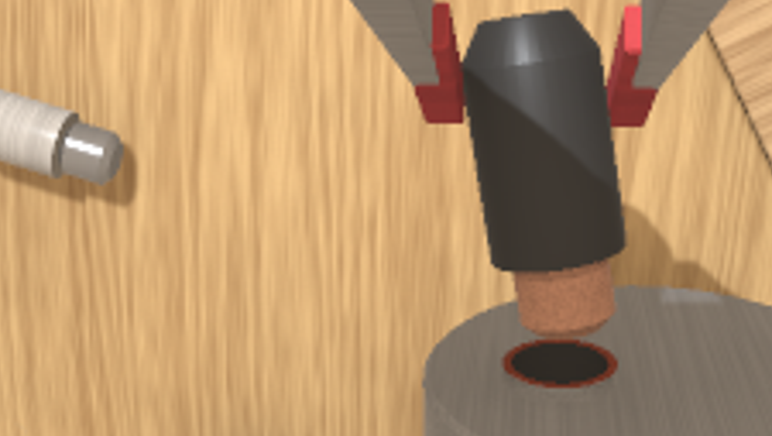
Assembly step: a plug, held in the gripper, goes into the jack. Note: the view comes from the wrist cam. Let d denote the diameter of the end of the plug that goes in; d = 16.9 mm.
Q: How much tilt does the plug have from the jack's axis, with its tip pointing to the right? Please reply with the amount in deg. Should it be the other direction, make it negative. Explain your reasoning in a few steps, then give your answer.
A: Tip at [570, 328]
50 mm back along its center line: [528, 44]
If it were straight, that would be at [577, 44]
The difference has a component of 49.8 px to the left
At about 6.07 px/mm, that's 49.8 / 6.07 = 8.2 mm
Its tail end leans asin(8.2 / 50) = 9° that way, so its tip points to the right
Answer: +9
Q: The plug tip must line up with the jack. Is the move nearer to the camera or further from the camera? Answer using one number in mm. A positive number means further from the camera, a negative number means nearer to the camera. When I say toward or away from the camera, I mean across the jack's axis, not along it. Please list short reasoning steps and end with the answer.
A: Tip at [570, 328], jack at [559, 362]
Gap along the axis ≈ 7.3 mm
Pushed straight in, it lands at [568, 365]
Its miss has a component of 3.0 px nearer to the camera
Scale that way ≈ 2.38 px/mm
Offset = 3.0 / 2.38 = 1.3 mm
Answer: +1.3
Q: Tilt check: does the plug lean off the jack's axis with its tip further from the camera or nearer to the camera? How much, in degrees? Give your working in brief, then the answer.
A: If it were straight, the plug would be seen about 67° from end-on
It's seen about 71° from end-on
Its tail end leans 71 - 67 = 4° further from the camera, so its tip points nearer to the camera
Answer: nearer, 4°
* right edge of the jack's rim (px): [608, 363]
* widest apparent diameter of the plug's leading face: 67 px
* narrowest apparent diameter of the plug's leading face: 22 px
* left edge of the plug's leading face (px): [536, 332]
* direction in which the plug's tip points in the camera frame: [0.14, 0.97, 0.21]
